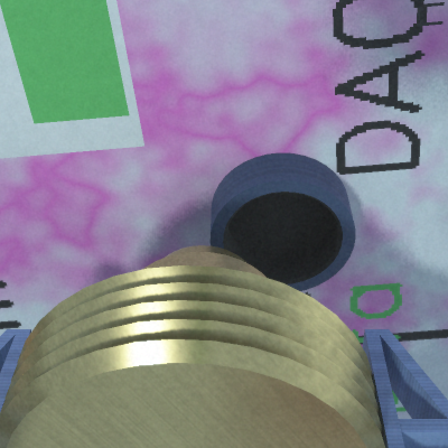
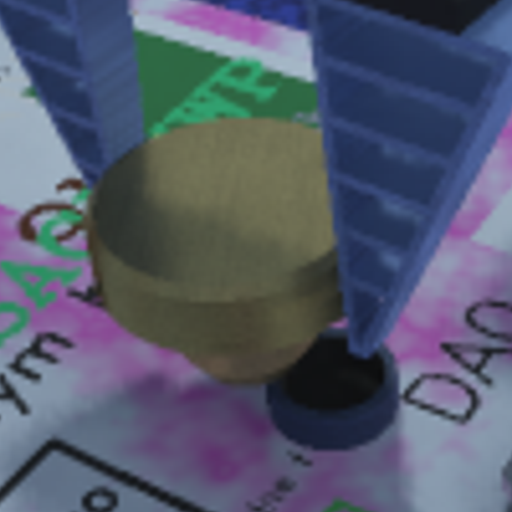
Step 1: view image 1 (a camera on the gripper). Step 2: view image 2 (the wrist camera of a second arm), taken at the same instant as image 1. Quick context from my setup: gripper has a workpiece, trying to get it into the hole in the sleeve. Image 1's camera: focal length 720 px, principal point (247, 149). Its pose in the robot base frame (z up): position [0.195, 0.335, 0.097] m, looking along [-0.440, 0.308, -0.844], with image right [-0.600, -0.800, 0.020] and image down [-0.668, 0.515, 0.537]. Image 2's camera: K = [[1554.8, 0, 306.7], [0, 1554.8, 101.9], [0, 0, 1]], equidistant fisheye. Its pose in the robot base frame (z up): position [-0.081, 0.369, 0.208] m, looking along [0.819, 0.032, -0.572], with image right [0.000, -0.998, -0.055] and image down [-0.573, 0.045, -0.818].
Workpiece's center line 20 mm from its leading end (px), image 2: (238, 272)
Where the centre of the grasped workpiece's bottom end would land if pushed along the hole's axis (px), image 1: (204, 272)
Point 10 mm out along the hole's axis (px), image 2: (328, 333)
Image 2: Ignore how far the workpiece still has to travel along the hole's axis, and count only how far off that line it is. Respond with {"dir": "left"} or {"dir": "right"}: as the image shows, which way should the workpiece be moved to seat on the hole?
{"dir": "right"}
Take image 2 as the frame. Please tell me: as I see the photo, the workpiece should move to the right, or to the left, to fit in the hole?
To the right
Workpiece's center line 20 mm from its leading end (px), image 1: (197, 379)
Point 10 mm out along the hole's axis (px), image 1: (286, 280)
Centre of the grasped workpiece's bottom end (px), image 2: (249, 353)
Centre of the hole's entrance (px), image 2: (331, 372)
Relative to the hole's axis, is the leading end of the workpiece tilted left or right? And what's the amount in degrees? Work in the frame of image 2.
1° right
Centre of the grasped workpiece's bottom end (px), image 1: (203, 286)
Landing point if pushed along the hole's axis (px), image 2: (250, 366)
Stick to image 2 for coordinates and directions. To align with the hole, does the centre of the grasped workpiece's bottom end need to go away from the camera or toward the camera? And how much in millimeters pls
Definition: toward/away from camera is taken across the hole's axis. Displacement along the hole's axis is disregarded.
4 mm toward
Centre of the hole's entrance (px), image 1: (282, 240)
